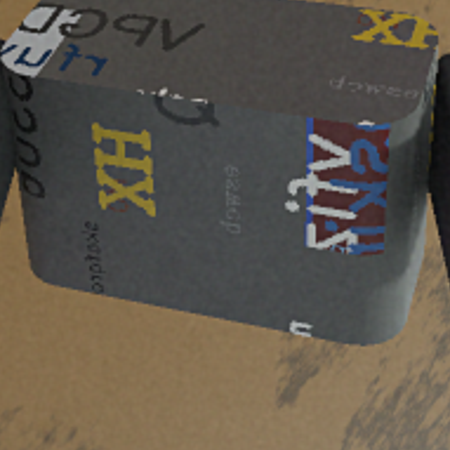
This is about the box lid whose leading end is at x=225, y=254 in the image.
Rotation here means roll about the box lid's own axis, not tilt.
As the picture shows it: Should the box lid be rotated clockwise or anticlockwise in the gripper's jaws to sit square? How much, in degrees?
Anticlockwise, 16°
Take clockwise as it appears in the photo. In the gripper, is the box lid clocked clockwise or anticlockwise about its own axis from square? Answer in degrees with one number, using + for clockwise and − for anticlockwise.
+16
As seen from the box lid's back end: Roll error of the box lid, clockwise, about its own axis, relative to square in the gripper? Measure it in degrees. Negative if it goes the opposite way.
+16
